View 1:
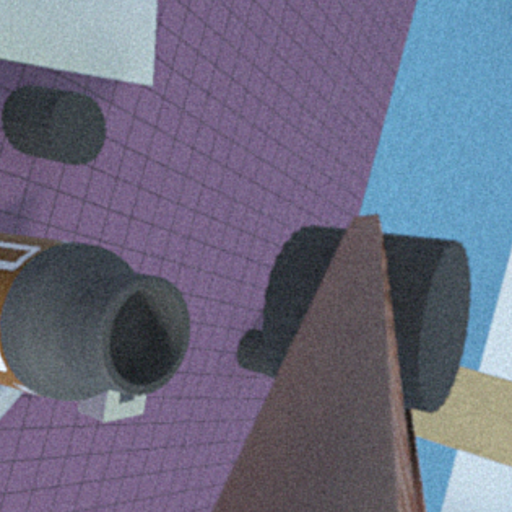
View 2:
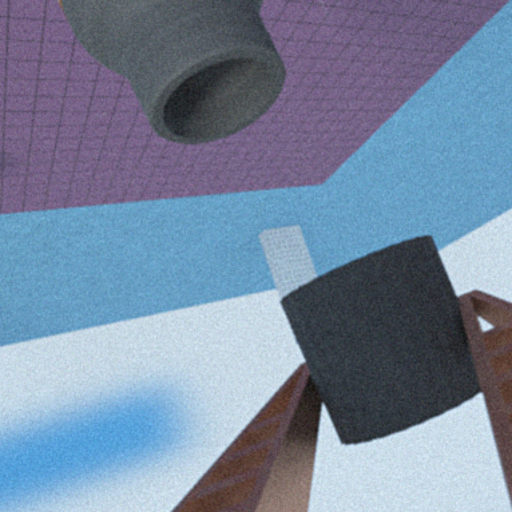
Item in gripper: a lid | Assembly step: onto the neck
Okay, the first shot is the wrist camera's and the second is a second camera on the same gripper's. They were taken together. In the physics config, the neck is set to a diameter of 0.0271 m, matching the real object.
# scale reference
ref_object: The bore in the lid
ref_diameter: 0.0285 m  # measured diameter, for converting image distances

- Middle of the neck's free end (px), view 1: [149, 336]
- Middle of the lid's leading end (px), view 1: [304, 305]
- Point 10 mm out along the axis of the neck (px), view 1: [183, 343]
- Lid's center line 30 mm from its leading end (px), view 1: [446, 327]
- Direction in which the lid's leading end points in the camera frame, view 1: [-0.92, -0.15, 0.35]
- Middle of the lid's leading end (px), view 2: [355, 270]
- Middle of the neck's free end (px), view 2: [220, 101]
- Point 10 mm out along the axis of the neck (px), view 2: [244, 148]
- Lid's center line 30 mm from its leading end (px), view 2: [414, 409]
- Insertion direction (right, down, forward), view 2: [-0.44, -0.90, 0.05]
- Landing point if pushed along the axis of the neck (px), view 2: [272, 101]
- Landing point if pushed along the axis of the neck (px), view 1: [164, 284]

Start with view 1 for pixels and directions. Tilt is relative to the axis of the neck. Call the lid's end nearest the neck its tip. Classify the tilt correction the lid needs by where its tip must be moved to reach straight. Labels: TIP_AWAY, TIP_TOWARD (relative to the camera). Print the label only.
TIP_AWAY

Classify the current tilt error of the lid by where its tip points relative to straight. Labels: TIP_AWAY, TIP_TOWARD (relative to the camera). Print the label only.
TIP_TOWARD

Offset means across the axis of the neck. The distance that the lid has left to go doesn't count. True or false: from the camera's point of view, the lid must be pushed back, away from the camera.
False

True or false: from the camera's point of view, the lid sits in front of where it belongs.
False

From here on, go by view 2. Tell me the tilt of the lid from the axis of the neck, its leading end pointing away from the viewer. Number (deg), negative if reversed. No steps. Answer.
-5

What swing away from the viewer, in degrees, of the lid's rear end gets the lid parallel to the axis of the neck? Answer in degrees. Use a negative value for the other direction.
-5
